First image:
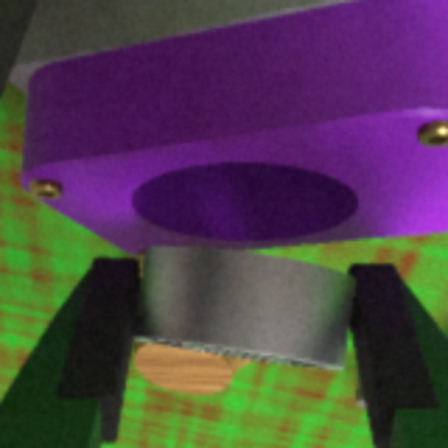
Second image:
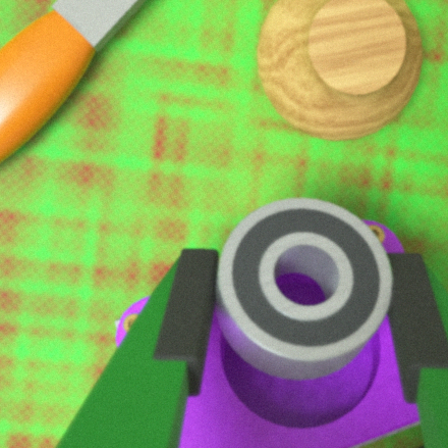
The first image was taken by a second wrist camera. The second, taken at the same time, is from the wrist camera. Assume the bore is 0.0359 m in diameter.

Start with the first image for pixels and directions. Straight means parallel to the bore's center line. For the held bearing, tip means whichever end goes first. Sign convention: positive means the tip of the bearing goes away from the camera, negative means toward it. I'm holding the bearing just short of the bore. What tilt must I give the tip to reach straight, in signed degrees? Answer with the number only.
9

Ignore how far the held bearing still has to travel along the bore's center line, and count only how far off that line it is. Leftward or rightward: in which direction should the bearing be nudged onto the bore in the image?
Leftward

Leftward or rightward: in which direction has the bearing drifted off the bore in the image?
Rightward

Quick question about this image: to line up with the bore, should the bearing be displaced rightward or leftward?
It should be displaced leftward.

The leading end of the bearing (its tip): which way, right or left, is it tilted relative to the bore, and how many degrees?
Right, 7°

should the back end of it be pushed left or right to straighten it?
right

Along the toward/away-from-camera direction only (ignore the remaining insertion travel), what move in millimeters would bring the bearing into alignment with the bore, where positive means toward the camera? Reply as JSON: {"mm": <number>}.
{"mm": 8.8}

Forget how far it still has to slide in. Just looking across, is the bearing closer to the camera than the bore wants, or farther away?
farther away

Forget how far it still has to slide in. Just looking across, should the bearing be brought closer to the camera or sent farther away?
closer
